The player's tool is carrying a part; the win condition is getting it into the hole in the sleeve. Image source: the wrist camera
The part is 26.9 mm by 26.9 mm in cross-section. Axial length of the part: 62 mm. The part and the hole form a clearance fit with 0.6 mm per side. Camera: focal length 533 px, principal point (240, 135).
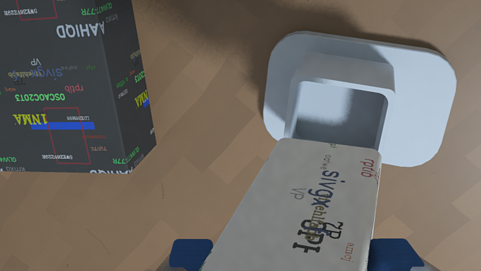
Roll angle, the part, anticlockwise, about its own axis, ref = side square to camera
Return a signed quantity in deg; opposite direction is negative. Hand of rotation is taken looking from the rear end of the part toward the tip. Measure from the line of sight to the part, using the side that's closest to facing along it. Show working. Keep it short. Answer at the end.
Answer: Across its tip, its midline runs from (278, 181) to (373, 195)
Square to the camera, that would run from (280, 172) to (371, 204)
So it's rolled about 12° anticlockwise
Answer: 12
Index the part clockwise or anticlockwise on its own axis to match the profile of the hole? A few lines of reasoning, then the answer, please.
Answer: Across its tip, its midline runs from (278, 181) to (373, 195)
Matched to the hole, that would run from (279, 177) to (373, 199)
So it's rolled about 5° anticlockwise
Answer: clockwise
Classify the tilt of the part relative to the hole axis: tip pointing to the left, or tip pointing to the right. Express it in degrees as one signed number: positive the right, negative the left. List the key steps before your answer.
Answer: Tip at (325, 188)
30 mm back along its center line: (302, 254)
If it were straight, that would be at (311, 255)
The difference has a component of 8.7 px to the left
At about 4.77 px/mm, that's 8.7 / 4.77 = 1.8 mm
Its rear end leans asin(1.8 / 30) = 3° that way, so its tip points to the right
Answer: 3
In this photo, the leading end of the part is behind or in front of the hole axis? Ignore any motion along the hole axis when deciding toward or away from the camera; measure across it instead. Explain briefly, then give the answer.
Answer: Tip at (325, 188), hole at (334, 129)
Gap along the axis ≈ 29.9 mm
Pushed straight in, it lands at (334, 142)
Its miss has a component of 12.7 px away from the viewer
Scale that way ≈ 2.96 px/mm
Offset = 12.7 / 2.96 = 4.3 mm
Answer: behind
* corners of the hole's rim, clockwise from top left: (296, 79), (390, 94), (372, 178), (284, 161)
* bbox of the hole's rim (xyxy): [284, 79, 390, 178]
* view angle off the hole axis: 23°
